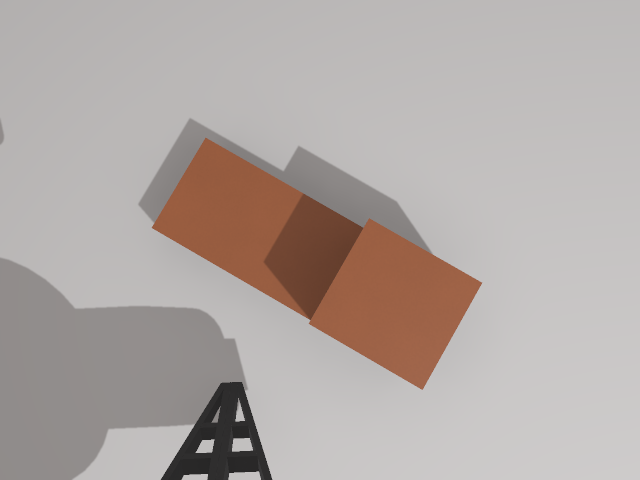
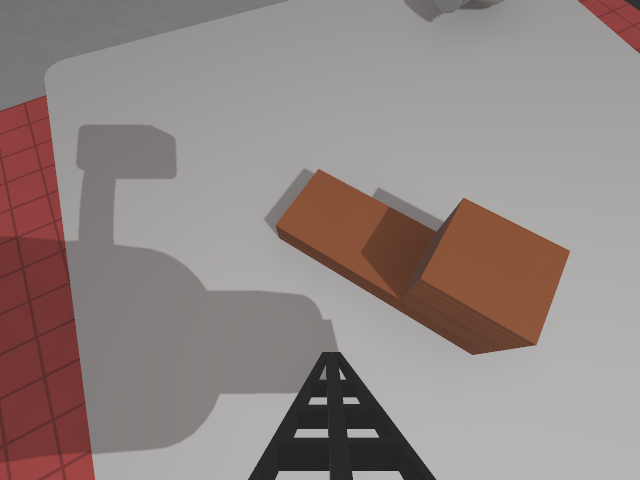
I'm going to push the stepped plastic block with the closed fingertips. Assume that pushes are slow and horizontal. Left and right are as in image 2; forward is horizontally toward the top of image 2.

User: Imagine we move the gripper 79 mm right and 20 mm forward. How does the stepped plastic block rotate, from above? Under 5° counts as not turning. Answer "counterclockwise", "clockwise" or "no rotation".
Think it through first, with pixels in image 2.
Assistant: The push goes from (331, 355) to (487, 315).
In image 2, it goes mostly right.
The center of mass is at (423, 264). Projected to the push's height, it's at (417, 270).
The push's line passes below the center of mass.
Pushing right, below the center of mass, turns it counterclockwise.
Answer: counterclockwise

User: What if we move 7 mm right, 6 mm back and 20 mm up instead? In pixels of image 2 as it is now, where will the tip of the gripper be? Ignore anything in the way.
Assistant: (349, 368)

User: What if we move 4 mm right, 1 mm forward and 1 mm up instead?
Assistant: (339, 353)

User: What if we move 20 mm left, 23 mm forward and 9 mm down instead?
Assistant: (293, 311)
